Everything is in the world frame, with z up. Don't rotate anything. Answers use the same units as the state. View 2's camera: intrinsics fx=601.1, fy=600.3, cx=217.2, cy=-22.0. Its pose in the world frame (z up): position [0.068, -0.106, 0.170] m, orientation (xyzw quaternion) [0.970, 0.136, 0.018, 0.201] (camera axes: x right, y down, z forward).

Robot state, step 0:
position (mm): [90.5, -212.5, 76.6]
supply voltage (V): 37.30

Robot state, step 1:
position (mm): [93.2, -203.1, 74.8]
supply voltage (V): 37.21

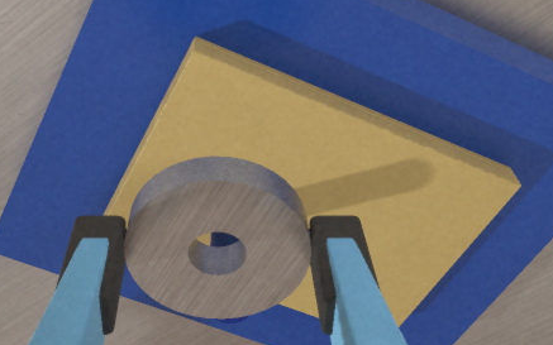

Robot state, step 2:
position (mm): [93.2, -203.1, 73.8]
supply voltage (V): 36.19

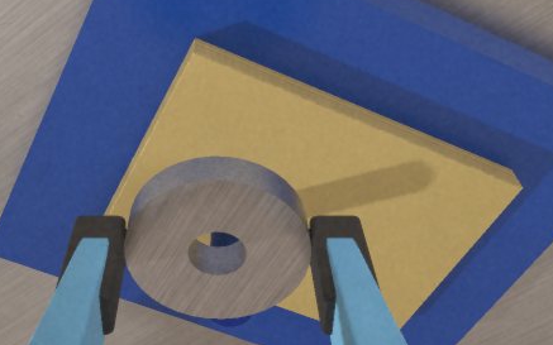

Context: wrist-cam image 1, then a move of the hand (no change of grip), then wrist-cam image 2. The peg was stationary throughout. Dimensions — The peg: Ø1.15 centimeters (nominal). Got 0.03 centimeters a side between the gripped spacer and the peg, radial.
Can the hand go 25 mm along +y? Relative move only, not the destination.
[0.0, 25.0, 0.0]

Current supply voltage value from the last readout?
36.19 V

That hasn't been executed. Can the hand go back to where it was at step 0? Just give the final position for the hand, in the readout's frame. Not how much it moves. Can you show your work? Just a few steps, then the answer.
Now at [93.2, -203.1, 73.8]
Move by [-2.7, -9.4, 2.8]
x: 93.2 - 2.7 = 90.5
y: -203.1 - 9.4 = -212.5
z: 73.8 + 2.8 = 76.6
So: [90.5, -212.5, 76.6]
